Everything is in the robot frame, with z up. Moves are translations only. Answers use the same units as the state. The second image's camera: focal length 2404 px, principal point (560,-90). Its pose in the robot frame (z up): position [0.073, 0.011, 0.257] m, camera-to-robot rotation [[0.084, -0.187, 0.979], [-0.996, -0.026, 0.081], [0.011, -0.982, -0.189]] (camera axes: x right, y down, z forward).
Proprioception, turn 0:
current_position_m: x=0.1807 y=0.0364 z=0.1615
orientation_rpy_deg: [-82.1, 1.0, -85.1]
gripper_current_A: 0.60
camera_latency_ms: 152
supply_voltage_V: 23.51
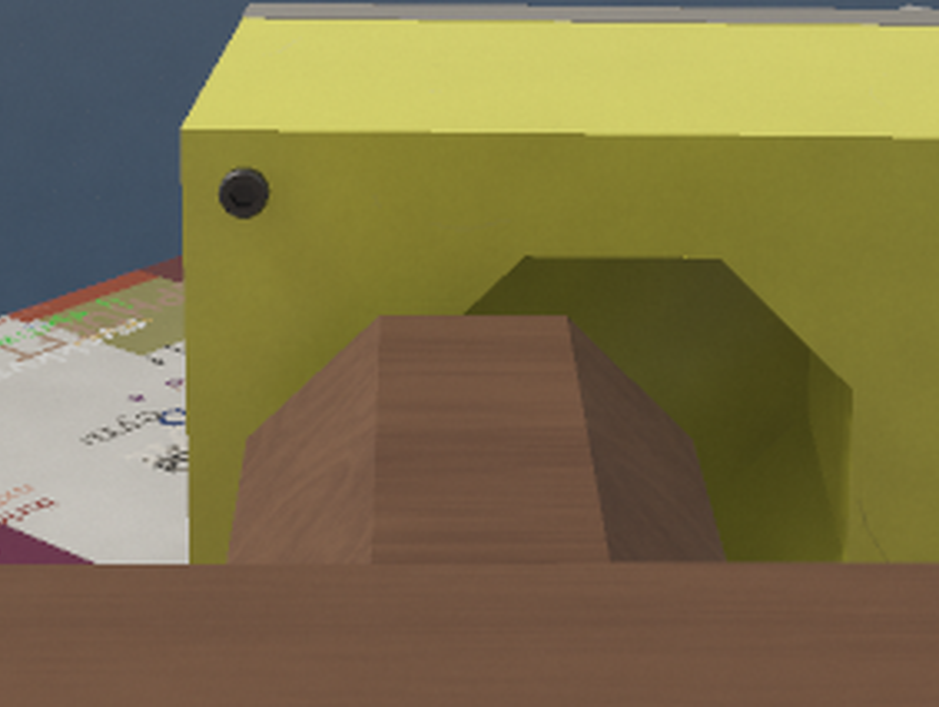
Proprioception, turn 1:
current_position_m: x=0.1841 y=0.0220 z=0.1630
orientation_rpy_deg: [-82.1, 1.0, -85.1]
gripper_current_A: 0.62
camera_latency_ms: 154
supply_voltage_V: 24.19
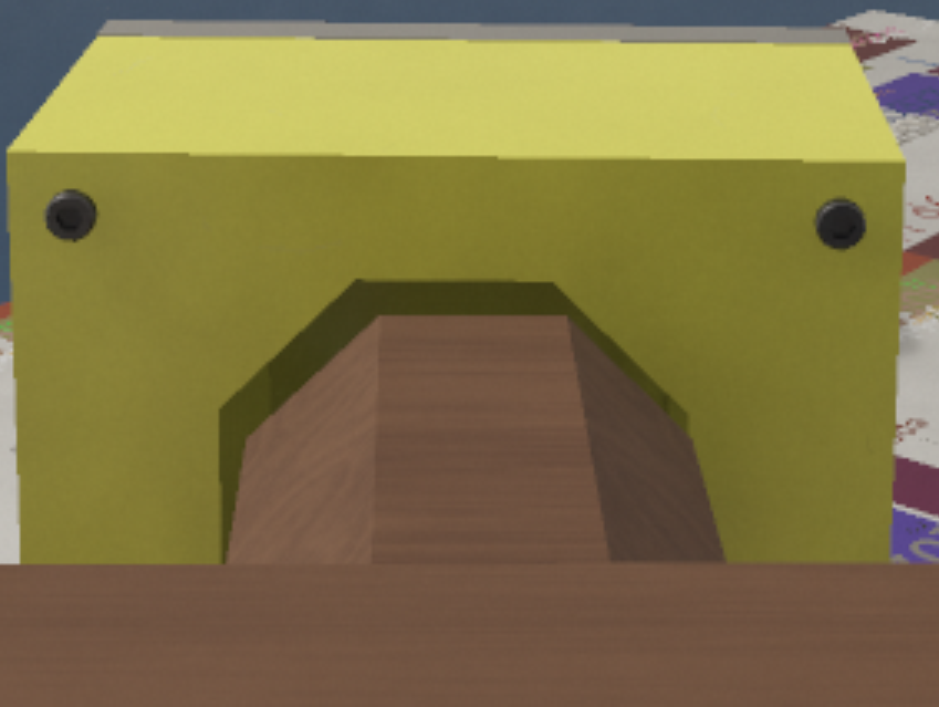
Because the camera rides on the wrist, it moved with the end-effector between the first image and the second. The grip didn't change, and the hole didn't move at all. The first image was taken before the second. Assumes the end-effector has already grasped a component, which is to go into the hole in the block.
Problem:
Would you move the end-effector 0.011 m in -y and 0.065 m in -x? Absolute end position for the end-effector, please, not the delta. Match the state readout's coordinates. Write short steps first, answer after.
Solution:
Now at x=0.1841 y=0.0220 z=0.1630
Move by x=-0.0650 y=-0.0110 z=0.0000
x: 0.1841 - 0.0650 = 0.1191
y: 0.0220 - 0.0110 = 0.0110
z: 0.1630 + 0.0000 = 0.1630
So: x=0.1191 y=0.0110 z=0.1630
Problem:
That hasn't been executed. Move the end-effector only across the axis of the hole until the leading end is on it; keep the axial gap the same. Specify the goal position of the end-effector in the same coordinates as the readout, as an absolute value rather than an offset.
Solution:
x=0.1840 y=0.0234 z=0.1635
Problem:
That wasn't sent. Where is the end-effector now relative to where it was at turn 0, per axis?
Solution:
x=0.0034 y=-0.0144 z=0.0015
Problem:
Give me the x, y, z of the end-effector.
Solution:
x=0.1841 y=0.0220 z=0.1630
